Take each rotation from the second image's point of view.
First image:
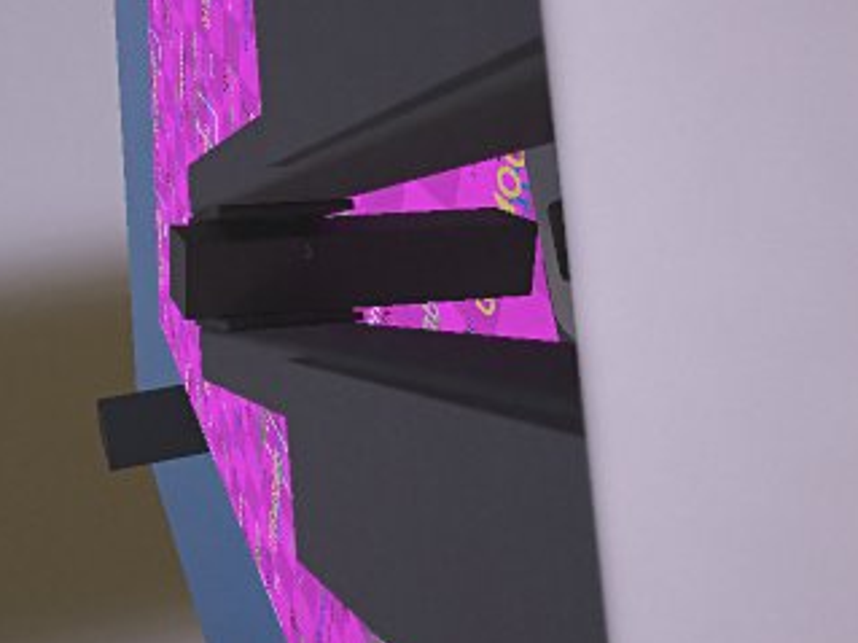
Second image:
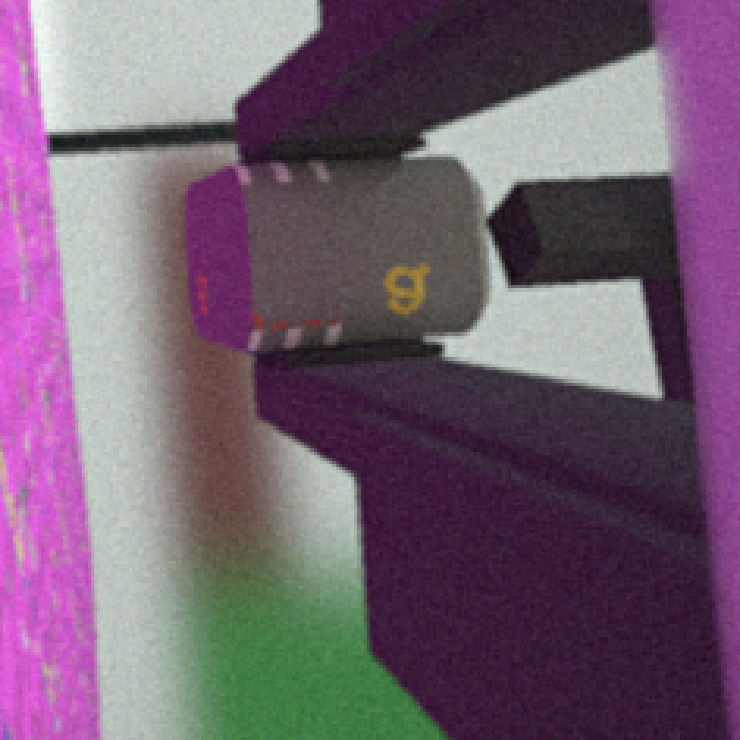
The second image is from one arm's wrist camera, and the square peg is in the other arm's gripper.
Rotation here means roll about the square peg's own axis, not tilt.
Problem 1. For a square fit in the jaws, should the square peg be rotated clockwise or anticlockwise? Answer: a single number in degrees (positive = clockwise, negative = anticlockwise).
17.8

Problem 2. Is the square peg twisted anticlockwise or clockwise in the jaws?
anticlockwise
